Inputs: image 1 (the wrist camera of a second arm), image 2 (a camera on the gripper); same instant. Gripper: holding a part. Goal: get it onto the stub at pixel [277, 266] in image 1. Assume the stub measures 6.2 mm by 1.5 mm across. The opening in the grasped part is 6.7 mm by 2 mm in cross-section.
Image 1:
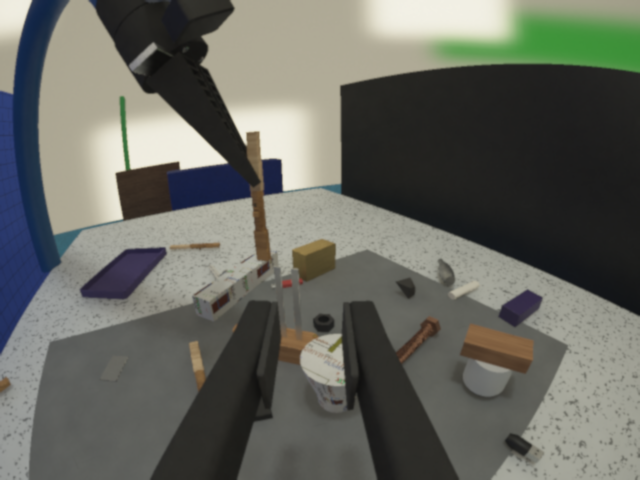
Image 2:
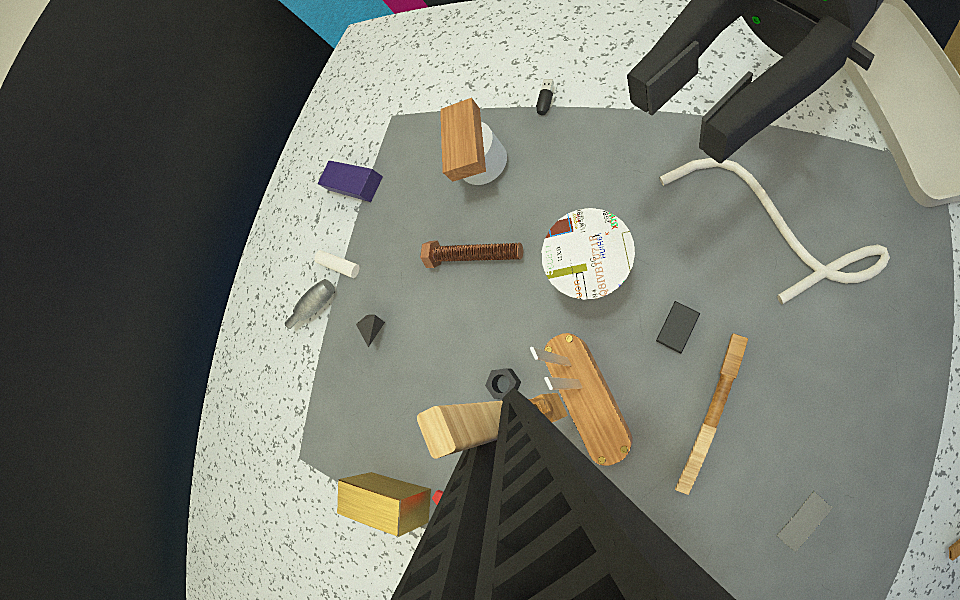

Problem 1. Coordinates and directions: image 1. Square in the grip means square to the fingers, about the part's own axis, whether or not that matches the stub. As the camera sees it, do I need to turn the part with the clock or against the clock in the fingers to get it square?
against
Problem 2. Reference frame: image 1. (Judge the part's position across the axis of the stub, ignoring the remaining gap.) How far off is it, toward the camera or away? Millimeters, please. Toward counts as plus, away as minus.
-4.9 mm
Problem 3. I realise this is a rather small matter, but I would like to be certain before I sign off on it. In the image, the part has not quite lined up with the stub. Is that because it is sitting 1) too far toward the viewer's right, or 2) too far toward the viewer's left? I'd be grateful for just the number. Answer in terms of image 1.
2
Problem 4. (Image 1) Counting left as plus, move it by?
-9.7 mm
